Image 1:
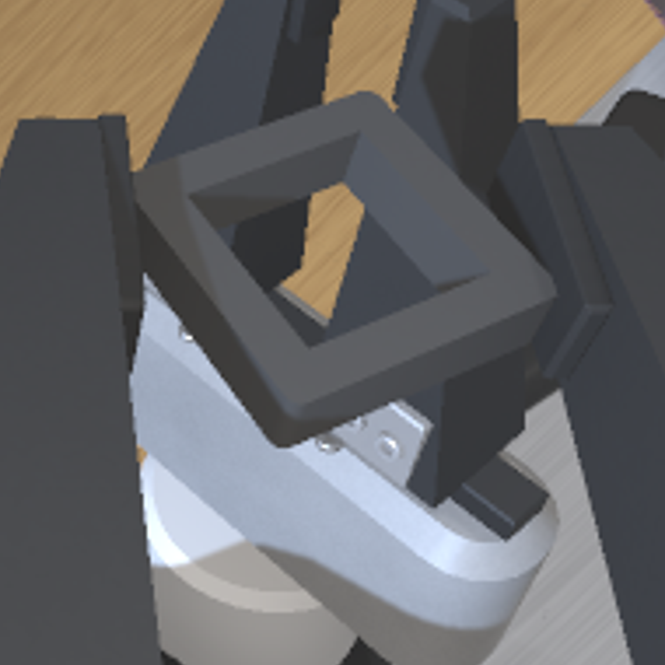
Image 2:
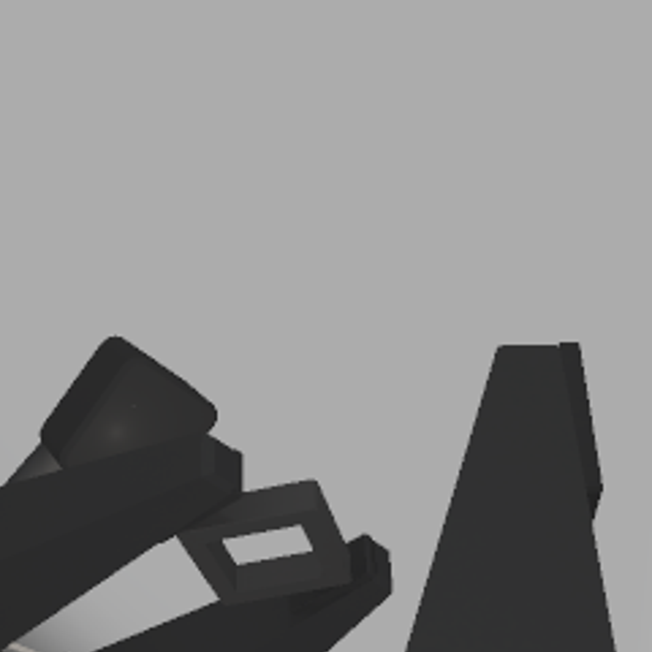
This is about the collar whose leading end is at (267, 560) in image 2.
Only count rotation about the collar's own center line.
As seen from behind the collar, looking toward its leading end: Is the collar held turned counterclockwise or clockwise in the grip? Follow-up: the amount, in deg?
26 degrees counterclockwise

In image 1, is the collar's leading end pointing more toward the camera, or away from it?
Away

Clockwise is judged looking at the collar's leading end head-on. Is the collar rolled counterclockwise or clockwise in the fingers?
Clockwise
